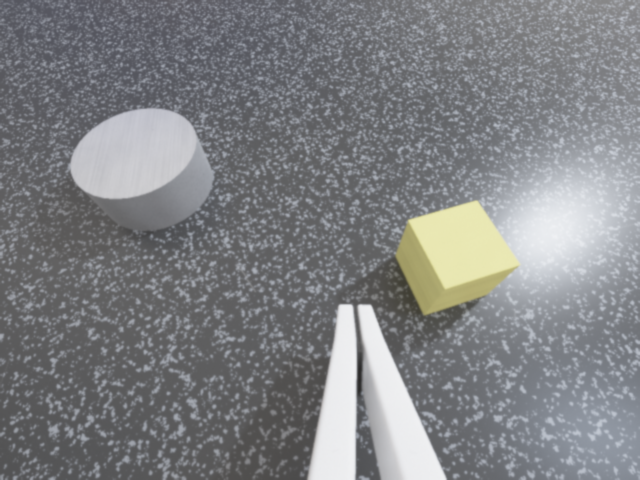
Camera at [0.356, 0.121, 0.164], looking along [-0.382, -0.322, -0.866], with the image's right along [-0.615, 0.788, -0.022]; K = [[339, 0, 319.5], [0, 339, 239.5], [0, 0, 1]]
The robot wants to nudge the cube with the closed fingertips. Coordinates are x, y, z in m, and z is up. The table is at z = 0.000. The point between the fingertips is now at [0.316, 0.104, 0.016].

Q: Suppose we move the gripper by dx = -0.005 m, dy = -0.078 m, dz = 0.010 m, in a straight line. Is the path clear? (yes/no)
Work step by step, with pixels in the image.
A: Path of the gripper's tip: [354, 325] to [230, 215]
Height above the table: 0.016 m to 0.026 m
Nothing is in the way.
Answer: yes
